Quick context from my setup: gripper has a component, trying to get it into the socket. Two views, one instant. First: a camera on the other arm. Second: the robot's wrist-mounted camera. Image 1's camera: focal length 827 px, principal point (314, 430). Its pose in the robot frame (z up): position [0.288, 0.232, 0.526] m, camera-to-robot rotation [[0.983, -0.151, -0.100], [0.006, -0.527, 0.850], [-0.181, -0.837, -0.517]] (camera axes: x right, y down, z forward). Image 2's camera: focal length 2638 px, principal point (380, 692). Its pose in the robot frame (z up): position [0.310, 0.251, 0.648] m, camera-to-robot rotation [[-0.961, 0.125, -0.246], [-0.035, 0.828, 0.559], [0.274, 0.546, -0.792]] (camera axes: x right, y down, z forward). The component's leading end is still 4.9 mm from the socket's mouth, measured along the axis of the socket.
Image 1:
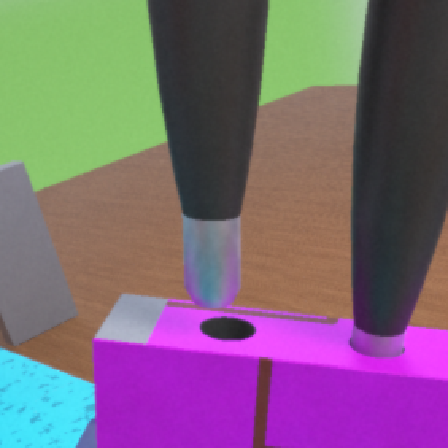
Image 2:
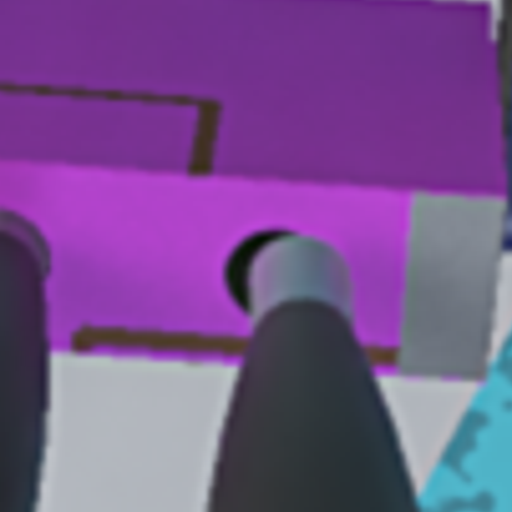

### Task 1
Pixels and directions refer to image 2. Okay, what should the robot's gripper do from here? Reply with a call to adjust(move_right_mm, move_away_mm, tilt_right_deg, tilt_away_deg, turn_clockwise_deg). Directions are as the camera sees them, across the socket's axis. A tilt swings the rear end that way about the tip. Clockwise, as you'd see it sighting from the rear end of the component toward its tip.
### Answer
adjust(-1.6, 3.1, -3, -2, 0)
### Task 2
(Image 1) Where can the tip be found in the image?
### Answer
(213, 300)
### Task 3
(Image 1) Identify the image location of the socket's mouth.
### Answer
(227, 328)
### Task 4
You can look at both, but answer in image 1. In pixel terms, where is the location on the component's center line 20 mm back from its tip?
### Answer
(210, 130)
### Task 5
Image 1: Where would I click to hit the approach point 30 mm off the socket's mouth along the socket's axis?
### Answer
(241, 80)
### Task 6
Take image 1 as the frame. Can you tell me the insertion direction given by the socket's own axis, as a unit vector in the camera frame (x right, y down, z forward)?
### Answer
[-0.10, 0.85, 0.52]
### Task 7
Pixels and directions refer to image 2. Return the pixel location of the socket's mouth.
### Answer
(275, 276)
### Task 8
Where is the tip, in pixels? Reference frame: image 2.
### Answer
(299, 267)
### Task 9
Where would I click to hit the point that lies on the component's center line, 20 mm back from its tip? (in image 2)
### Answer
(307, 415)
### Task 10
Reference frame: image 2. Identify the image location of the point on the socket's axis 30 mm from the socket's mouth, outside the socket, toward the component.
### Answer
(255, 486)
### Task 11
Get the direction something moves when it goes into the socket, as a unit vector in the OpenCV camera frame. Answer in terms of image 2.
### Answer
[0.01, -0.56, 0.83]
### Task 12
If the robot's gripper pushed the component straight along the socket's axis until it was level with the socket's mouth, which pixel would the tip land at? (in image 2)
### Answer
(302, 237)
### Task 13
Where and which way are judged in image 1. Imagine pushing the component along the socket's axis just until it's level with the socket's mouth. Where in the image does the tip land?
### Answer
(211, 337)
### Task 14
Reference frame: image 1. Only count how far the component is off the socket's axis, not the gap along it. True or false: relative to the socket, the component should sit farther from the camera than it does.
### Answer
True
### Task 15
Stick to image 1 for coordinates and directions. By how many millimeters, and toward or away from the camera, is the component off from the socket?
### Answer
2.9 mm toward the camera.
